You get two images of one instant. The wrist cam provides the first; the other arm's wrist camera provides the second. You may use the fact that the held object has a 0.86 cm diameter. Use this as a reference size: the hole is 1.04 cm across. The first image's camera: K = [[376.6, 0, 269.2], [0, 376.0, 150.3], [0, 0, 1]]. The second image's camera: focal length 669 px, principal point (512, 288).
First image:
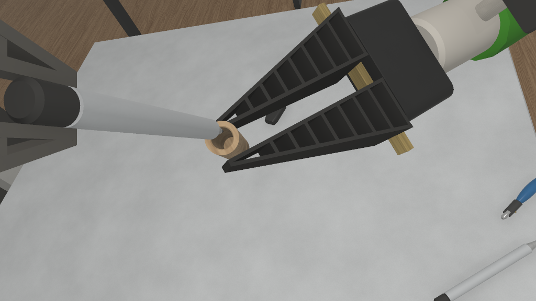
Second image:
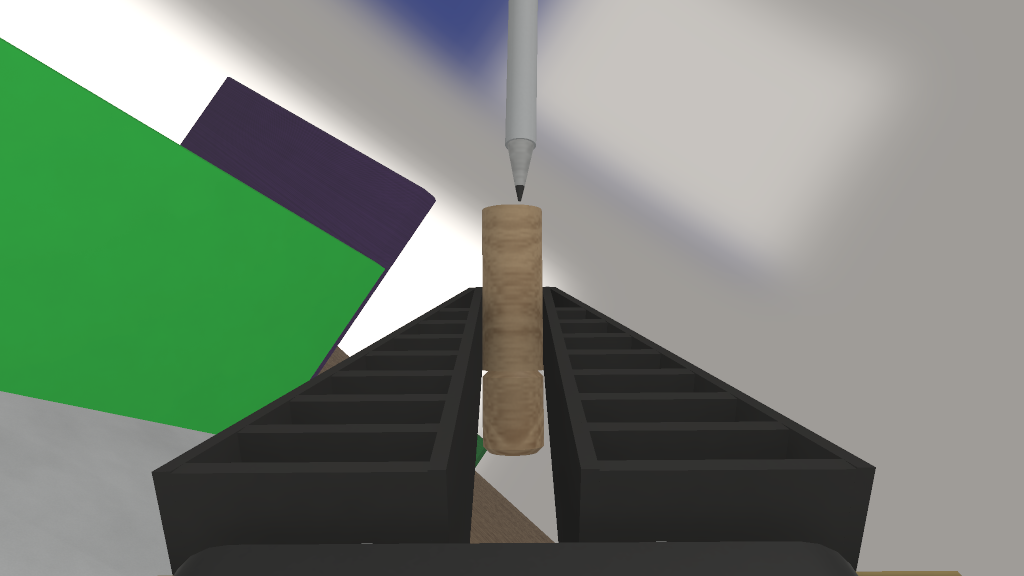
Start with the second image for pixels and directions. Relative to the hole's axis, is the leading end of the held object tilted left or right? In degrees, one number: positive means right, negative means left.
-1.4
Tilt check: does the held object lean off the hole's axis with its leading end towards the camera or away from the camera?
Towards
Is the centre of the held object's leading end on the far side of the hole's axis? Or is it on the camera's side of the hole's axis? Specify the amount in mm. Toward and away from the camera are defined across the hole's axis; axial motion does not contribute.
Camera's side, 2 mm
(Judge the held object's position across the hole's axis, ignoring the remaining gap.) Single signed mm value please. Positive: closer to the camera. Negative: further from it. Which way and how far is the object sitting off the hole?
2
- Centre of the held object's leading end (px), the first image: (222, 131)
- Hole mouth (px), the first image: (221, 137)
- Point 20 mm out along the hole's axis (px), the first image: (214, 132)
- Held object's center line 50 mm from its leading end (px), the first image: (173, 123)
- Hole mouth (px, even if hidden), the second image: (511, 210)
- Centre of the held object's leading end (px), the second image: (519, 200)
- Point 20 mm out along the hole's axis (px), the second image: (511, 138)
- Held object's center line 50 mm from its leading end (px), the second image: (522, 40)
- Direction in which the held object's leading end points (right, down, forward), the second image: [-0.02, 0.96, -0.27]
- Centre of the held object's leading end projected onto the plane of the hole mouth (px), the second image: (519, 208)
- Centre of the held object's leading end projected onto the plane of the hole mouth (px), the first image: (223, 131)
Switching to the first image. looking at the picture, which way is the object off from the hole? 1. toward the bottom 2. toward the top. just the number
2
